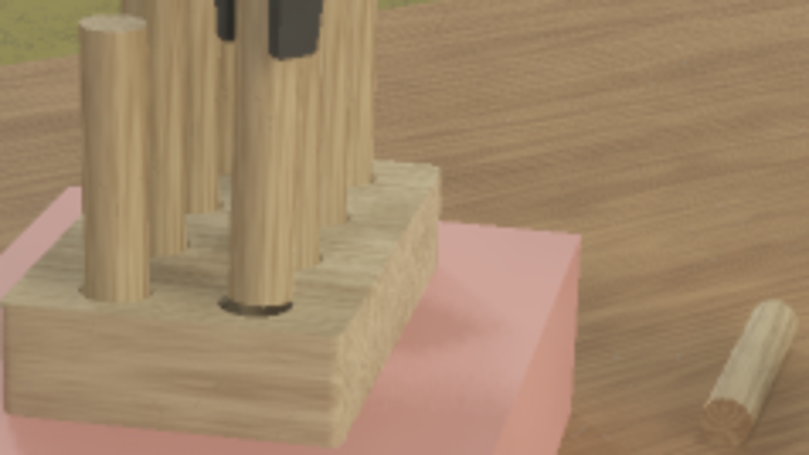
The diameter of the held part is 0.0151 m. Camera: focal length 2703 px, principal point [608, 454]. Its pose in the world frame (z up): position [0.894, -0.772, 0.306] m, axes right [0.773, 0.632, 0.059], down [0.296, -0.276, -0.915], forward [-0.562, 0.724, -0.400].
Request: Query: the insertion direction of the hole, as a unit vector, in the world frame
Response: [0.00, 0.00, -1.00]
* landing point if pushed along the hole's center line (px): [260, 303]
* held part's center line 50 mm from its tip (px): [267, 87]

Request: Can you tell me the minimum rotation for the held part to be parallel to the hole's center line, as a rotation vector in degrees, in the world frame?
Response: [2, 0, 0]
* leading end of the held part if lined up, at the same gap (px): [255, 296]

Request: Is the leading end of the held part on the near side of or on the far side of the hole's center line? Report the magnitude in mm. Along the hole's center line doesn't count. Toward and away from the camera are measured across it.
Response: Can't tell exactly from this view: probably between 5 mm to the near side and 5 mm to the far side. I'd look again from closer, or from another side.
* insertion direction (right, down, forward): [-0.06, 0.91, 0.40]

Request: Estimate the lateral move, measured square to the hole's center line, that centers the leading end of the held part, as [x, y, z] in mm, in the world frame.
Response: [-0.5, -1.1, 0.0]
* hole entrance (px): [255, 303]
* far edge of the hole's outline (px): [255, 292]

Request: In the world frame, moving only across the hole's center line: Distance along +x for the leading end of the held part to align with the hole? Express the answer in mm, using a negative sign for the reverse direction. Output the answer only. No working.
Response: 0
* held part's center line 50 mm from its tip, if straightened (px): [262, 88]
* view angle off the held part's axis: 71°
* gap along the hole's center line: 2 mm
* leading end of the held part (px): [260, 295]
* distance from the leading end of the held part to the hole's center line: 1 mm
